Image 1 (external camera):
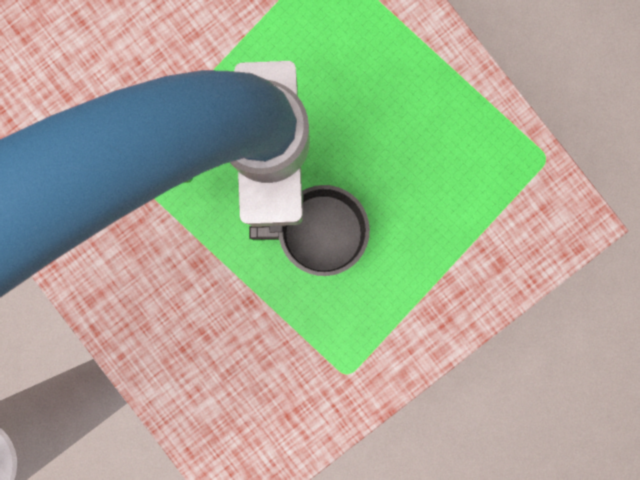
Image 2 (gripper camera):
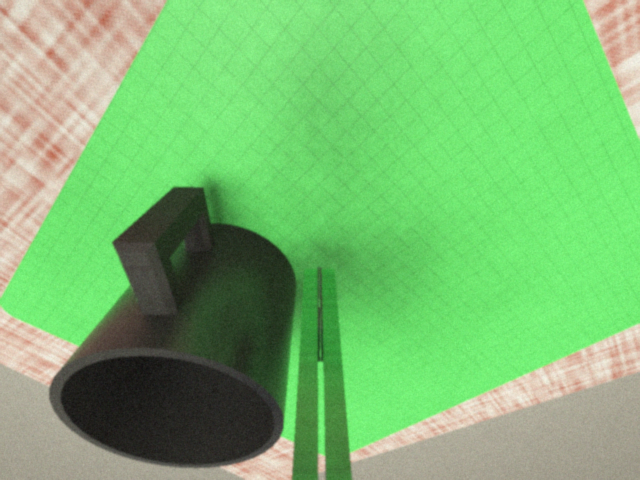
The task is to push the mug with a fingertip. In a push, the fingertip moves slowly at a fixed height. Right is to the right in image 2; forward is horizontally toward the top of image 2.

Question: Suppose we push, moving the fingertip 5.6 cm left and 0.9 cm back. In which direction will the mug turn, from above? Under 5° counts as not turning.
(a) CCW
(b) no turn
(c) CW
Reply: a

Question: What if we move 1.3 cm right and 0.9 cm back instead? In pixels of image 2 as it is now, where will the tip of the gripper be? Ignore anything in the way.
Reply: (351, 301)

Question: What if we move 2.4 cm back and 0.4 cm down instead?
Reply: (319, 318)

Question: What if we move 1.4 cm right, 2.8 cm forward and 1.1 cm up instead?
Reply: (365, 237)

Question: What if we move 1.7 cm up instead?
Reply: (320, 315)

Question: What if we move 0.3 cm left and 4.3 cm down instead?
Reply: (313, 229)

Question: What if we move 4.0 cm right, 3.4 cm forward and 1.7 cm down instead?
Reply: (423, 185)
